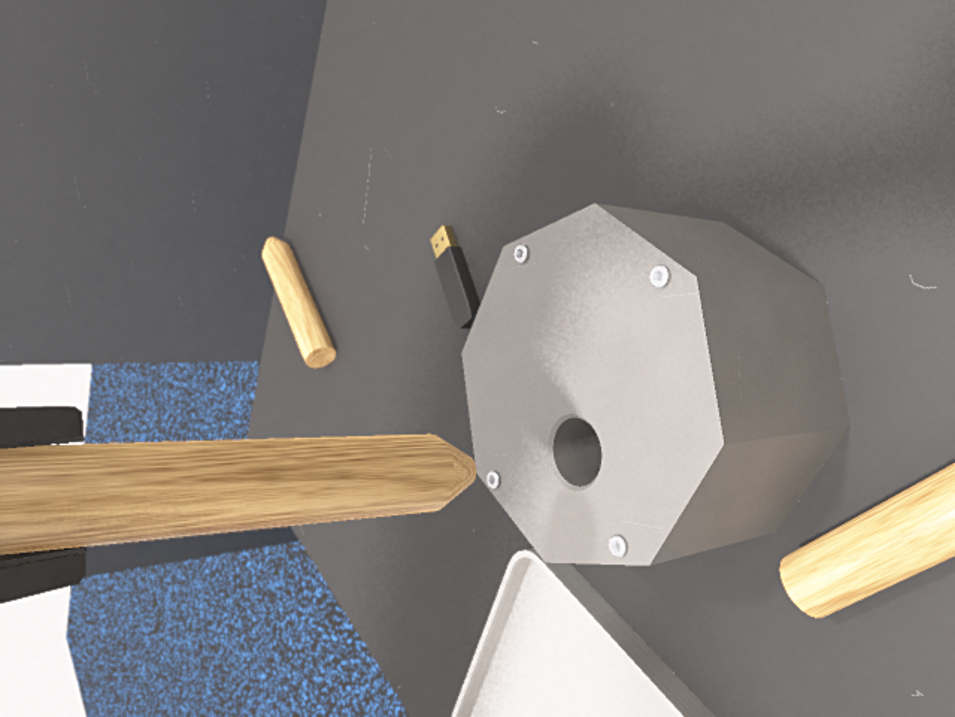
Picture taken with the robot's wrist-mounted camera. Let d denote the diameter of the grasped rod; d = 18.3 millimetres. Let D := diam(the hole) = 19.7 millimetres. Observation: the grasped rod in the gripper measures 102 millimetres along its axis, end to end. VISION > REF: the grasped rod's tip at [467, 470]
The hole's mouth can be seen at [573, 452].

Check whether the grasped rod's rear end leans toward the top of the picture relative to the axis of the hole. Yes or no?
Yes

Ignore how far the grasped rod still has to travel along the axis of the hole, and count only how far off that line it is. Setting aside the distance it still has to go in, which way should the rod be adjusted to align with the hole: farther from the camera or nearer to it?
Farther

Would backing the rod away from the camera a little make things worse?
No

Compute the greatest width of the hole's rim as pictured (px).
70 px

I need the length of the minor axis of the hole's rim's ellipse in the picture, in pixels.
48 px

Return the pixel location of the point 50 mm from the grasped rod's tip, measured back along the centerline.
[277, 482]

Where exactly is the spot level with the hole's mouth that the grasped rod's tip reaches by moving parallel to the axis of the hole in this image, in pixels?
[585, 455]

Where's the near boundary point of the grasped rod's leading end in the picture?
[476, 469]

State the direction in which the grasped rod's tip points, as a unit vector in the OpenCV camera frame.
[0.79, 0.04, 0.61]

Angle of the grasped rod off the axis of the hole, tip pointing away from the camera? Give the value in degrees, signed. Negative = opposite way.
1

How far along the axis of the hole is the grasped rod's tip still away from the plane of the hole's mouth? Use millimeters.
41.1 mm

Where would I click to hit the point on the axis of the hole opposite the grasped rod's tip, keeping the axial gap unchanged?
[457, 466]

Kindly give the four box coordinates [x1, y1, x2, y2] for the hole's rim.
[550, 418, 599, 487]
